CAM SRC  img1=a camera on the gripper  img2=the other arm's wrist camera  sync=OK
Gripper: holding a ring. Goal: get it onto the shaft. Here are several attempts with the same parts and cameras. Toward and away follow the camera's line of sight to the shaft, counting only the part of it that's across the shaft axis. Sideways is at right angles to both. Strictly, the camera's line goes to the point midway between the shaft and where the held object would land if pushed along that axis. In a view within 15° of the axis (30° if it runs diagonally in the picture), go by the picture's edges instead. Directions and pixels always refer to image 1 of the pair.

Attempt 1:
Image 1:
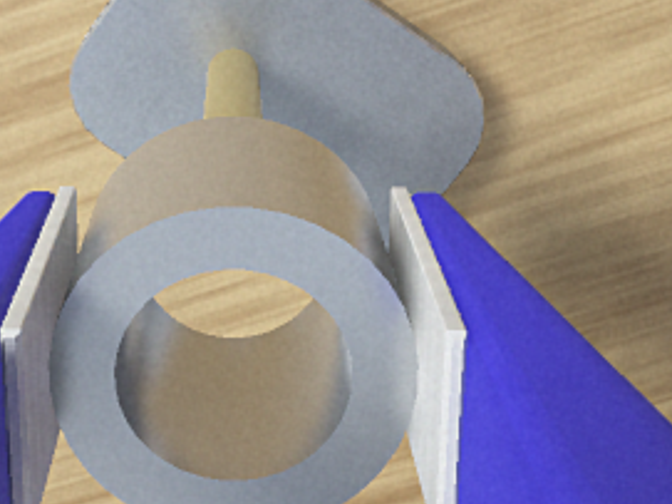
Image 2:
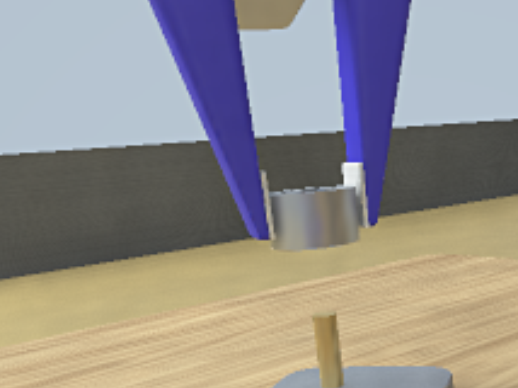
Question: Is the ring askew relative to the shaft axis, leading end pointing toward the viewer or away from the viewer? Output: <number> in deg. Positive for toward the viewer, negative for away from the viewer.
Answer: 0.0
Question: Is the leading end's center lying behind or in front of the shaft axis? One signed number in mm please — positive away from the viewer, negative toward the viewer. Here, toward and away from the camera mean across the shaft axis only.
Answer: 0.0
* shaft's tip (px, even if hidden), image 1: [233, 145]

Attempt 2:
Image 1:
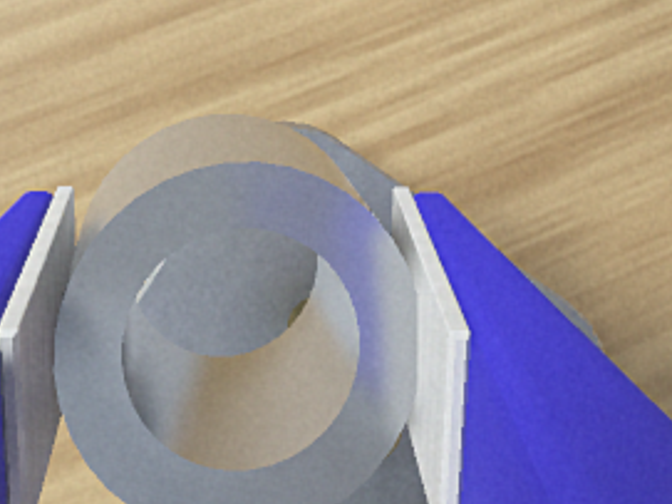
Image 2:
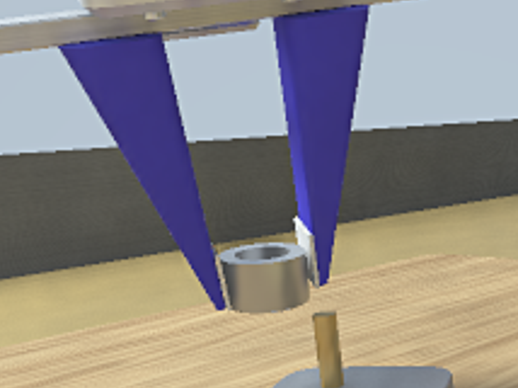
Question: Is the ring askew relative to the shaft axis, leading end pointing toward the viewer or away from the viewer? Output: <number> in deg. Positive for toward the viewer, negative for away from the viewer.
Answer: +6.0
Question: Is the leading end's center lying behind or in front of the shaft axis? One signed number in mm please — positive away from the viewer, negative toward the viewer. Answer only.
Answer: -20.8
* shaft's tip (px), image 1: [364, 423]

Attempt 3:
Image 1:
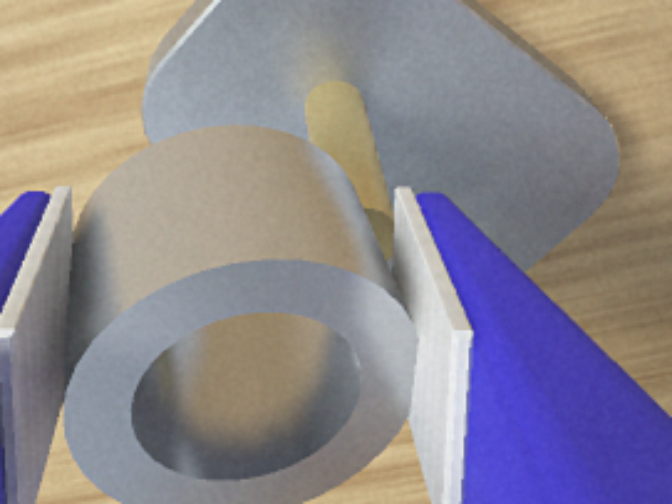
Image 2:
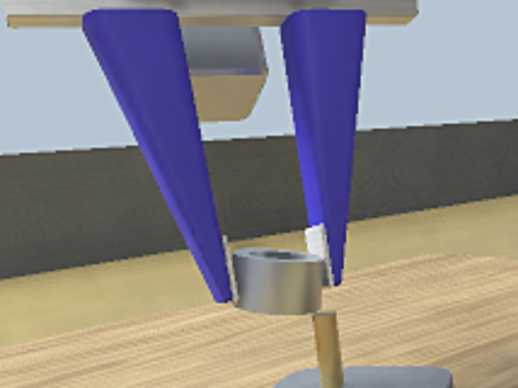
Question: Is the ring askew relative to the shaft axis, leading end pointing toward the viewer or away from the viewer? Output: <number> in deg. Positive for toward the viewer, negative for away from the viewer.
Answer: +3.6
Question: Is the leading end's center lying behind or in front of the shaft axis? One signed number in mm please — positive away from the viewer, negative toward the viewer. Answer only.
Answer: -4.2
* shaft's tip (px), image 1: [361, 239]

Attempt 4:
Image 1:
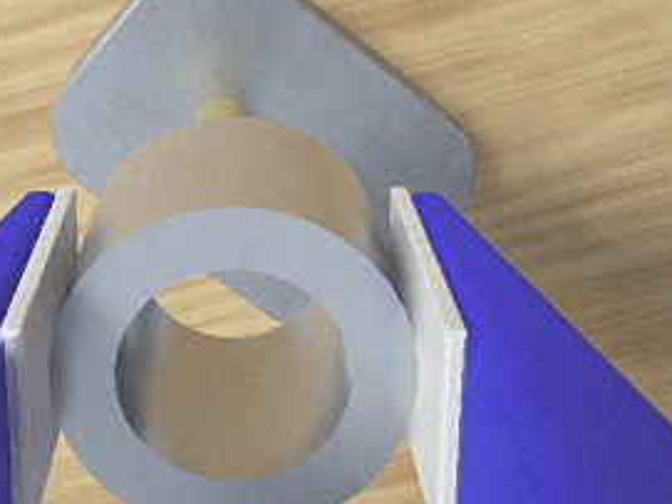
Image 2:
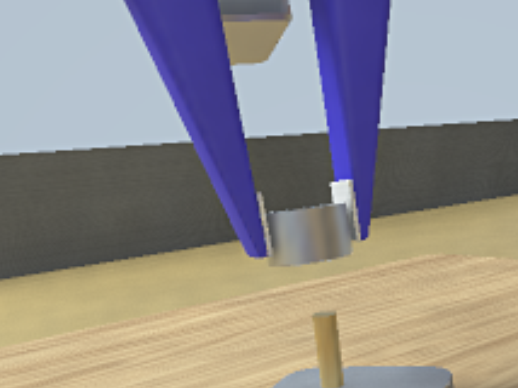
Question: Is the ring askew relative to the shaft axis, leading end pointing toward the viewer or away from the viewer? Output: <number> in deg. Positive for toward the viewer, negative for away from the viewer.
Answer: -3.5
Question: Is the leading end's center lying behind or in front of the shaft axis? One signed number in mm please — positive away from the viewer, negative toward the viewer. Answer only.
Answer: -7.9
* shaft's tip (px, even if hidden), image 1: [225, 222]
